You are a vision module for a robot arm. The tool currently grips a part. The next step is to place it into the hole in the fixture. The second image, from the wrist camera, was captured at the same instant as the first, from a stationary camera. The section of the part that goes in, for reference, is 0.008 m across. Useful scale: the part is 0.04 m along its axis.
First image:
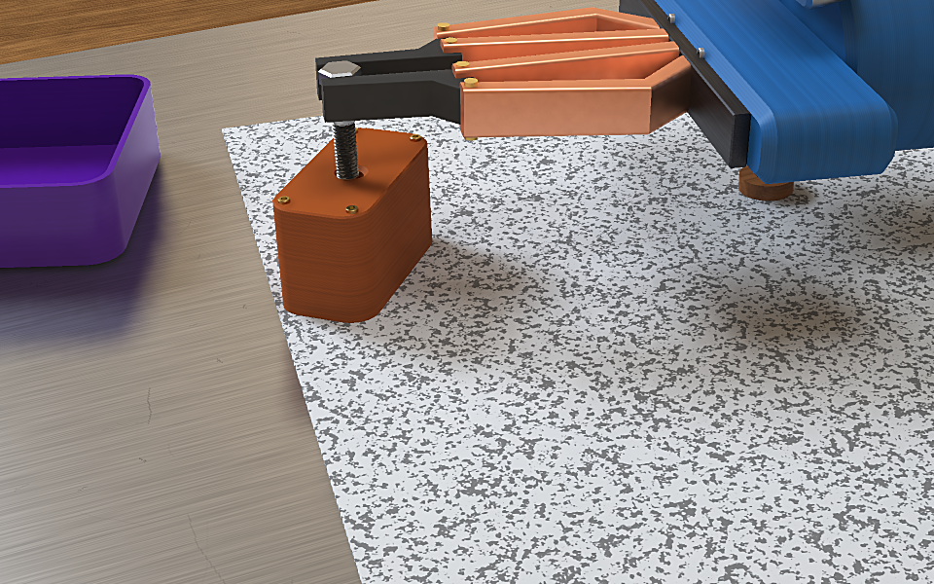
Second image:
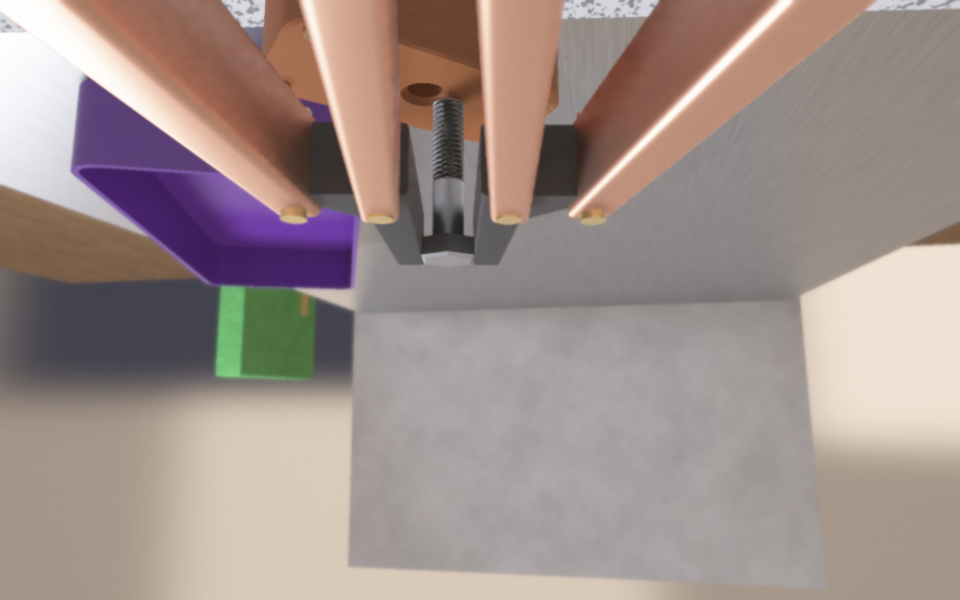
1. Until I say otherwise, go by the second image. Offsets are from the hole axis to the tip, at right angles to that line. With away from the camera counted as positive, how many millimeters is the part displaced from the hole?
1.6 mm

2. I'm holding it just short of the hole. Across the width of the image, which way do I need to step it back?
To the left.

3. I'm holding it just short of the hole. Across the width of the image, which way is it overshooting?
To the right.
